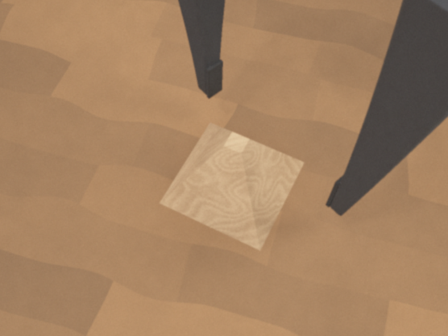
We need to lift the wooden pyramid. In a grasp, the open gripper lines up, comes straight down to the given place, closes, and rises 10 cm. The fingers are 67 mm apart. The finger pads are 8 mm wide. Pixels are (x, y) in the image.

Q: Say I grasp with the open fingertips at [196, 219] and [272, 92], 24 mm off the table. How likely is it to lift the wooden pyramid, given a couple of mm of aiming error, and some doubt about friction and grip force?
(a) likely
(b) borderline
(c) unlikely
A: b
